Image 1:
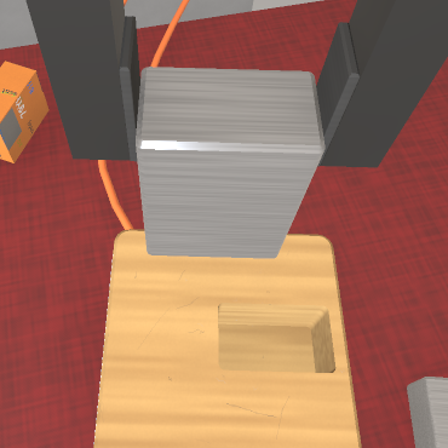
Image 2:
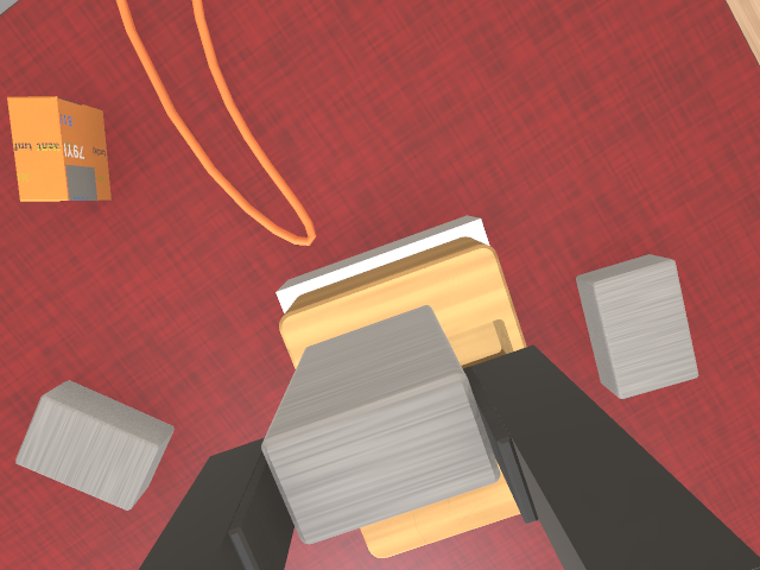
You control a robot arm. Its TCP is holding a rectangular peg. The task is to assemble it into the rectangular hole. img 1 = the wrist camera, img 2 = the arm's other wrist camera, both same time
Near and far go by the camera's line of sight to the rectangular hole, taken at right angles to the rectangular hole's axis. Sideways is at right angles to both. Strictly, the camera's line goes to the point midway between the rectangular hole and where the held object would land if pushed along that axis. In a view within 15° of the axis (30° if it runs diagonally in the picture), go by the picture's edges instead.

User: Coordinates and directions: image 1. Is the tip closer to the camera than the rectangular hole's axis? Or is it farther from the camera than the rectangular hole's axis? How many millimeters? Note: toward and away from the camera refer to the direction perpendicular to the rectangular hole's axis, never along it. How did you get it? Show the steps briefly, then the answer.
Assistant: Image 1: tip at [211, 224], rectangular hole at [275, 336]
Image 2: tip at [379, 359], rectangular hole at [461, 363]
Let g be the gap along the axis, d the offset away from image 1's camera, and s the offset to the right in image 1
s ≈ -30.0 mm
In image 1 it looks 15.3 mm out along the axis: 0.3 g + 0.92 d + 0.26 s = 15.3
In image 2 it looks -11.0 mm out along the axis: 0.35 g - 0.82 d + 0.45 s = -11.0
Solving: g = 37.4 mm, d = 12.9 mm
Answer: farther, 12.9 mm
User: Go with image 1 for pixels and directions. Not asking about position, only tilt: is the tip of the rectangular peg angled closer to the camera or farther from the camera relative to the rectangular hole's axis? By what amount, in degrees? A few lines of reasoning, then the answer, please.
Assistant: If it were straight, the rectangular peg would be seen about 26° from end-on
It's seen about 26° from end-on
Its rear end leans 26 - 26 = 0°
Answer: 0 deg
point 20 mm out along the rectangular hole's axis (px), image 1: [286, 320]
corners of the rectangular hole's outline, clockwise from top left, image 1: [217, 302], [327, 305], [336, 373], [218, 369]
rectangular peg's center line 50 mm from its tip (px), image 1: [226, 125]
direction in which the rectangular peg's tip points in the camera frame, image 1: [-0.02, 0.54, 0.84]
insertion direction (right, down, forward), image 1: [-0.02, 0.54, 0.84]
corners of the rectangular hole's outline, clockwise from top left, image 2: [401, 353], [502, 317], [520, 373], [421, 407]
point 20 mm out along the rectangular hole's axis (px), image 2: [471, 383]
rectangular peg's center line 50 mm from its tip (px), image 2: [381, 444]
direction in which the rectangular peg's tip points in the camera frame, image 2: [-0.01, -0.17, 0.99]
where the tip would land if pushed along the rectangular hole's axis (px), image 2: [378, 326]
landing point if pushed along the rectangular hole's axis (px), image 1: [205, 269]
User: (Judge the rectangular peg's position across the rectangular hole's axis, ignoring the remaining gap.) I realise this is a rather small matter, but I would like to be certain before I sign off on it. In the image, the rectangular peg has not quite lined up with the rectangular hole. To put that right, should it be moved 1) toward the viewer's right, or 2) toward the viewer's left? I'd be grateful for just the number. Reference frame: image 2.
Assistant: 1
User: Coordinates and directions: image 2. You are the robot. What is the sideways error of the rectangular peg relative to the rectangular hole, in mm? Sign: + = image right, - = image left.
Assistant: -24.5 mm
